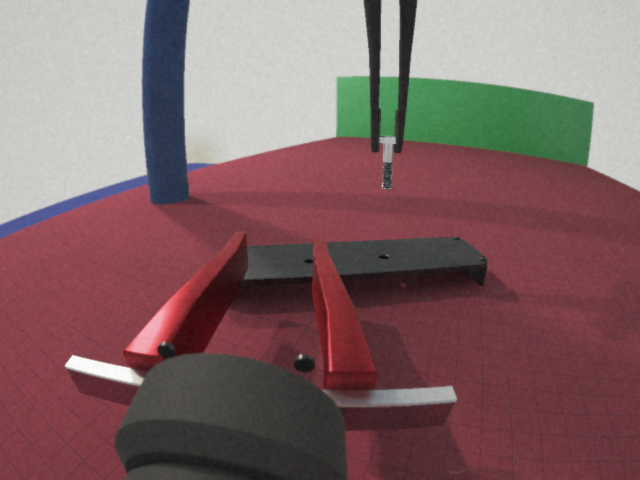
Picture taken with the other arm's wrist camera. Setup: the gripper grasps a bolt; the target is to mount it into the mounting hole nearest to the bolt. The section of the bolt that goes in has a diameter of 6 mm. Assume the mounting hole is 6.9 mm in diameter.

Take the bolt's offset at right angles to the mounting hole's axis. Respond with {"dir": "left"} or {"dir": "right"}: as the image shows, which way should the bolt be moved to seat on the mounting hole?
{"dir": "right"}

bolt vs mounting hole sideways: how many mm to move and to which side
1 mm, right

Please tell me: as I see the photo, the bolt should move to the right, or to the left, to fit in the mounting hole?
To the right
